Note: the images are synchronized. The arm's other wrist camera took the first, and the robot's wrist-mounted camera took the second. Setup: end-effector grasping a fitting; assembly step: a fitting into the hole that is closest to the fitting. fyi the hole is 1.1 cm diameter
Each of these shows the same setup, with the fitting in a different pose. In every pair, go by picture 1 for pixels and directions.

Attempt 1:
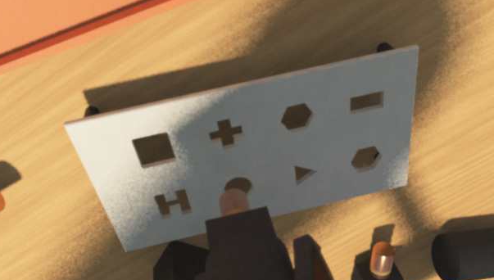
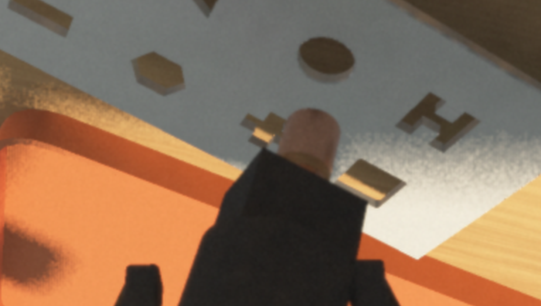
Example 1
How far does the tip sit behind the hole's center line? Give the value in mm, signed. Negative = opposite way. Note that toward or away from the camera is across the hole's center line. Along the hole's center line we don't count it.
-5

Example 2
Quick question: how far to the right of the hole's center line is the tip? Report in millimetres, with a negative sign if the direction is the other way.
-3

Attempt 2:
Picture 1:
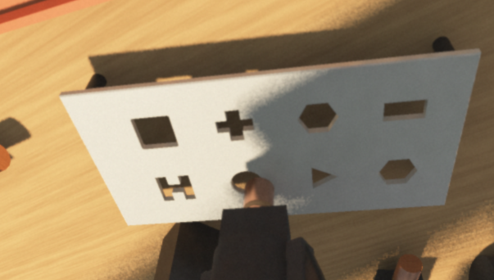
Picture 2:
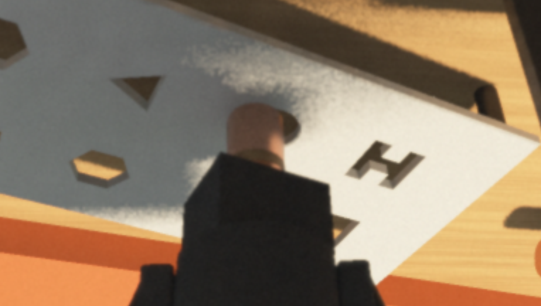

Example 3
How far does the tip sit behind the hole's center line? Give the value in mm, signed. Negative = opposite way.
+1

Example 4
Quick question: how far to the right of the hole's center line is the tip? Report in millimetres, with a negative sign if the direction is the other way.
+4

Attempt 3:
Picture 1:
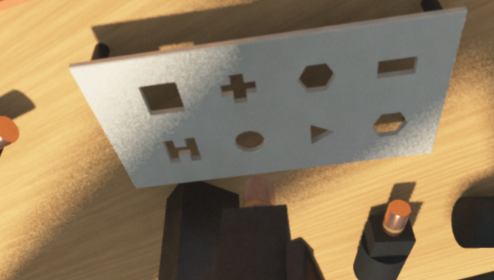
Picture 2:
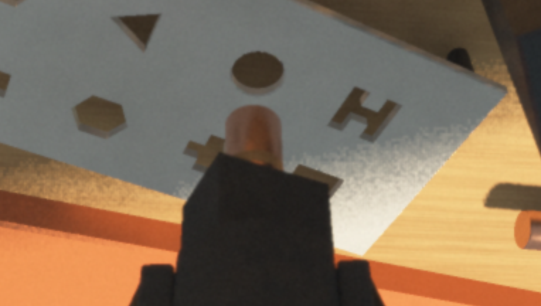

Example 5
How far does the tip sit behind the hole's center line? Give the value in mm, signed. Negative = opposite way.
+2

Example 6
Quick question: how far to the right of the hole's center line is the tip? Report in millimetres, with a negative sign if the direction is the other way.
+3

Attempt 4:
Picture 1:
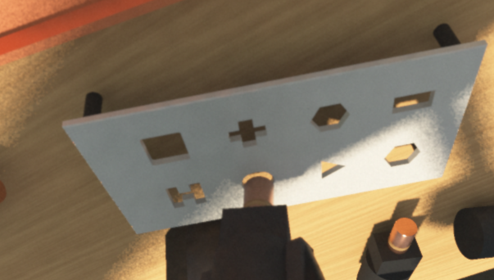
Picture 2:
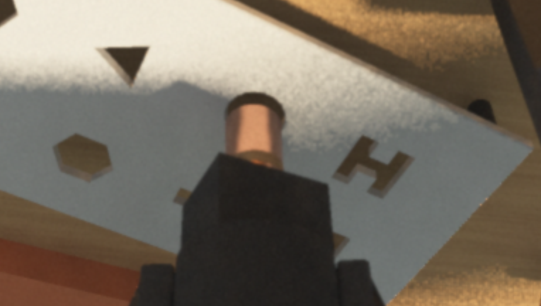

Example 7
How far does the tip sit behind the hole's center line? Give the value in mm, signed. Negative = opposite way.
0

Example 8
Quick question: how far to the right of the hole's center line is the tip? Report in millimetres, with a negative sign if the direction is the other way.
0

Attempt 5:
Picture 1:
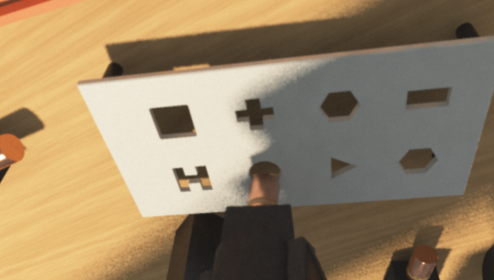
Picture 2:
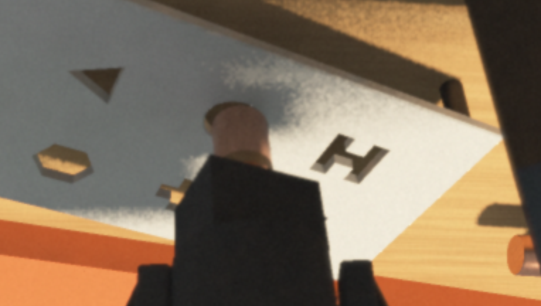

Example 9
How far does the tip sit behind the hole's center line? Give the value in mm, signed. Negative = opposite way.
+2

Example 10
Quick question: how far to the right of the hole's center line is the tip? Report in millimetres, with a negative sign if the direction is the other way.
0
